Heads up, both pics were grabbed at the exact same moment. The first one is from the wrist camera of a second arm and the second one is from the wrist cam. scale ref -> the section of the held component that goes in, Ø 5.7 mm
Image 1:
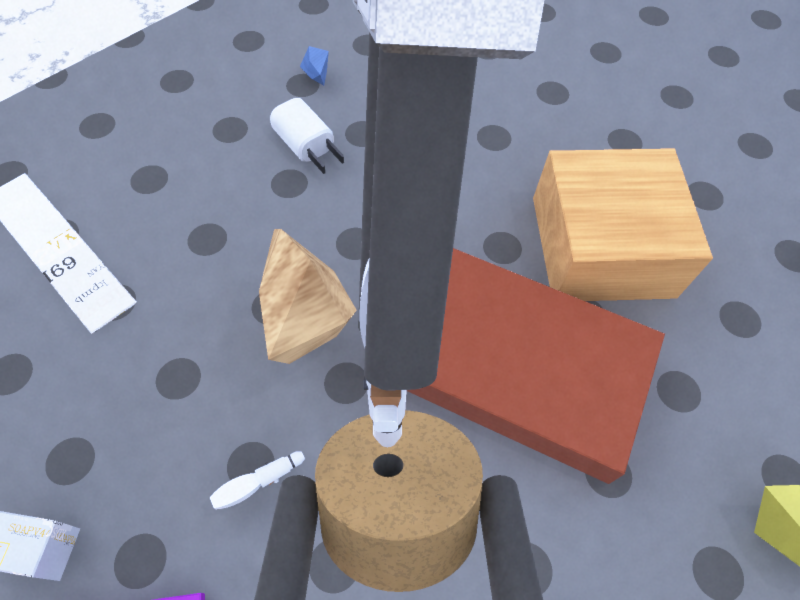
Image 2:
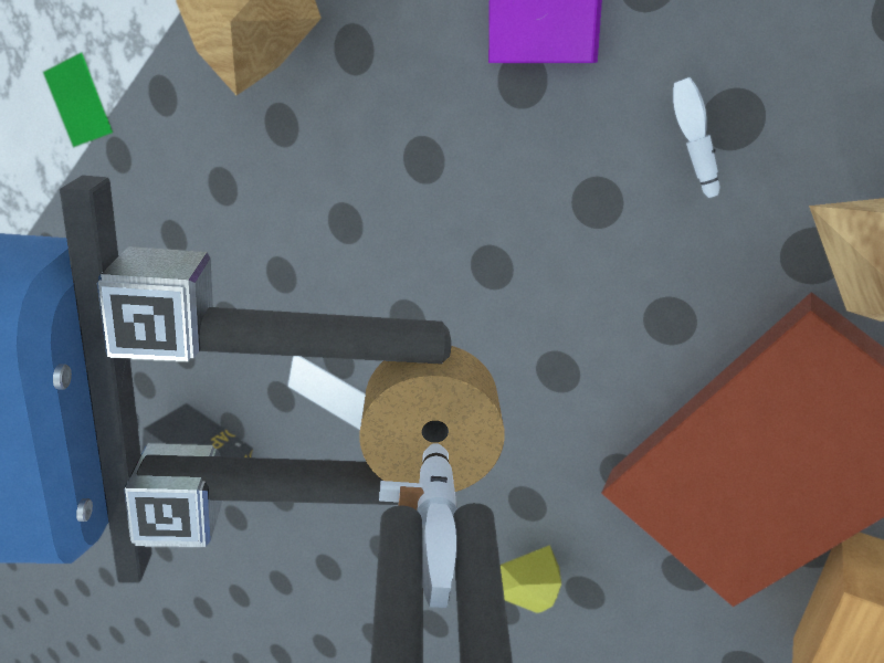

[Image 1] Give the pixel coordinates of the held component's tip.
(387, 441)
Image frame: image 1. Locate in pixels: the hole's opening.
(388, 465)
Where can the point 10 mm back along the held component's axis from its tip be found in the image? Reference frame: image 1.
(387, 402)
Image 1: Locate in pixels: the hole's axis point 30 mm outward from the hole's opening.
(386, 346)
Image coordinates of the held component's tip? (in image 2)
(435, 449)
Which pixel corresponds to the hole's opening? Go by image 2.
(435, 431)
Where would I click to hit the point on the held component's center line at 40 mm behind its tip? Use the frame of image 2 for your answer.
(439, 593)
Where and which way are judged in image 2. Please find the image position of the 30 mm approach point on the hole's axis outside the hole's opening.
(437, 523)
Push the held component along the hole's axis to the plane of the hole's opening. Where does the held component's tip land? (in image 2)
(435, 431)
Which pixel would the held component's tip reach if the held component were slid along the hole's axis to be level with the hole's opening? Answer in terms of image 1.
(388, 465)
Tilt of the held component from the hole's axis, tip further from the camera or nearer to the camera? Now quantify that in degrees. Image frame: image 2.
0.0°
